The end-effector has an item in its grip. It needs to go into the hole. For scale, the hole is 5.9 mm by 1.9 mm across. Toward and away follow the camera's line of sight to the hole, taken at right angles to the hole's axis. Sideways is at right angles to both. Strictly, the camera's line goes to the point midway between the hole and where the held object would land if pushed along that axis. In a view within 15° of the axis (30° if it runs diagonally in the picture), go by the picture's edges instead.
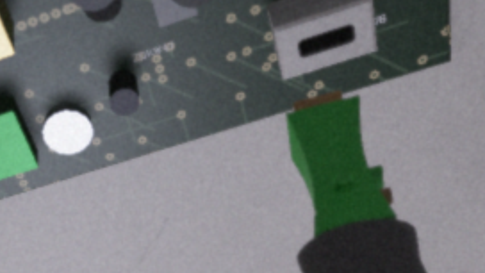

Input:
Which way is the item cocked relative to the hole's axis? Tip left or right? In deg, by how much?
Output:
2° right
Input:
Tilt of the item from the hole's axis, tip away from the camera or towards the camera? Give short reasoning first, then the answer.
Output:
If it were straight, the item would be seen about 36° from end-on
It's seen about 39° from end-on
Its rear end leans 39 - 36 = 3° away from the camera, so its tip points towards the camera
Answer: towards
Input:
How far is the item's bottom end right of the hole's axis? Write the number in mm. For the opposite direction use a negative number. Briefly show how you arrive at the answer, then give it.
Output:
Tip at (316, 100), hole at (326, 41)
Gap along the axis ≈ 10.2 mm
Pushed straight in, it lands at (300, 49)
Its miss has a component of 27.3 px left
Scale that way ≈ 9.27 px/mm
Offset = 27.3 / 9.27 = 2.9 mm
Answer: -2.9
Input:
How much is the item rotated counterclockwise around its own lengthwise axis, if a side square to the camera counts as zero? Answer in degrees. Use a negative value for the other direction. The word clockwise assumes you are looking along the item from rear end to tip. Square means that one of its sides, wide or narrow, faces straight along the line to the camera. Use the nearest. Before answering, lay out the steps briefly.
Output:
Across its tip, its midline runs from (292, 106) to (340, 93)
Square to the camera, that would run from (293, 108) to (340, 91)
So it's rolled about 8° clockwise
Answer: -8
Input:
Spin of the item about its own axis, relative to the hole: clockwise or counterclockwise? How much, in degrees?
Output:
3° clockwise
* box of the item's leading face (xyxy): [292, 89, 341, 110]
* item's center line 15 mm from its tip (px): (341, 194)
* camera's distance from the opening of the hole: 12.0 cm
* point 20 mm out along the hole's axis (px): (363, 145)
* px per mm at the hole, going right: 9.3
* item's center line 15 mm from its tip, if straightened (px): (344, 186)
